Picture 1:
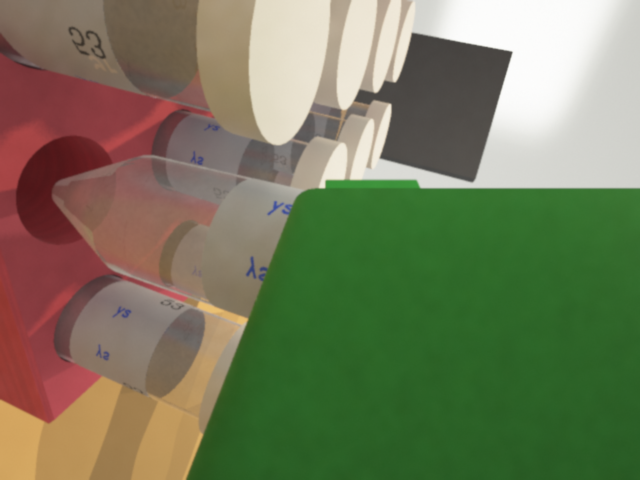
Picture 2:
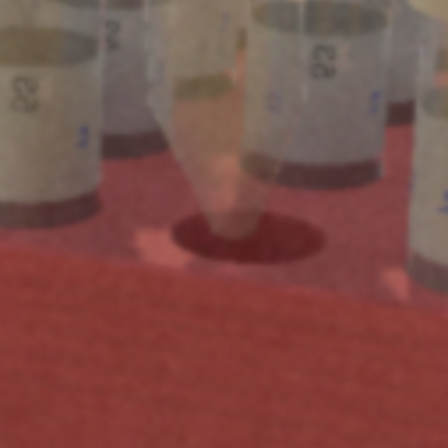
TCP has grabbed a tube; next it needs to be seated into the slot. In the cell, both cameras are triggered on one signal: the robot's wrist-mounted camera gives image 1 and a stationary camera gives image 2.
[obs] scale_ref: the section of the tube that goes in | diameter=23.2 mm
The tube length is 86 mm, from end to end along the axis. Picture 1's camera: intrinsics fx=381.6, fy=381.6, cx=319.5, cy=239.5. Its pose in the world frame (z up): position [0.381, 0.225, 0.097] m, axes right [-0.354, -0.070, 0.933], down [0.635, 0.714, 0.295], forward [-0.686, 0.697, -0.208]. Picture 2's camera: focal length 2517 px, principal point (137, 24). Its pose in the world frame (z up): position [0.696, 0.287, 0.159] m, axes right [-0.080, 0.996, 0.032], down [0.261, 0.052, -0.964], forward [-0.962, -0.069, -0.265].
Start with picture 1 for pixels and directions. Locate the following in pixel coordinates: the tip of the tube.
(65, 192)

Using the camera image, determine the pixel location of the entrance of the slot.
(72, 191)

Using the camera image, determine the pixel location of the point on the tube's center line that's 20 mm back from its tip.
(142, 215)

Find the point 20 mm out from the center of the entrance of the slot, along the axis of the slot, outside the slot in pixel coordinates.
(150, 217)

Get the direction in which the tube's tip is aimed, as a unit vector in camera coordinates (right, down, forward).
[-0.93, -0.25, 0.29]

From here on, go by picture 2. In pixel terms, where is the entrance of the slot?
(248, 236)

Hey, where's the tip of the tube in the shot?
(234, 231)

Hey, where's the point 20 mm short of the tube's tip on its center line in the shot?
(228, 104)

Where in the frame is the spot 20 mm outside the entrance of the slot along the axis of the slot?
(254, 110)

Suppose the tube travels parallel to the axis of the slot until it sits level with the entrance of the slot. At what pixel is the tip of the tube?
(234, 241)

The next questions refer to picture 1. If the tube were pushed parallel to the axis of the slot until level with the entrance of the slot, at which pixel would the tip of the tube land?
(59, 190)

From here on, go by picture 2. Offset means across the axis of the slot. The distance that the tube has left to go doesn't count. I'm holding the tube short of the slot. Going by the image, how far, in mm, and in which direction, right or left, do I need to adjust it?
2.1 mm, right

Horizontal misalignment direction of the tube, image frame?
left

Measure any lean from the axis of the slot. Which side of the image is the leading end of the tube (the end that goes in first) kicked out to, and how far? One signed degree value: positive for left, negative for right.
-5°

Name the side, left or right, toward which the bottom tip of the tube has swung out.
right

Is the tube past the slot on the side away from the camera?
No

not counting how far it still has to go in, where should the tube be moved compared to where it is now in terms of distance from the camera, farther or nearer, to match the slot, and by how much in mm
farther, 2.5 mm

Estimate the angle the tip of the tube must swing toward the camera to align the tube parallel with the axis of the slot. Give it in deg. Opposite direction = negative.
1

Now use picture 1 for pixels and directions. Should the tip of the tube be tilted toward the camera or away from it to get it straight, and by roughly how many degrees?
Toward the camera, 5°
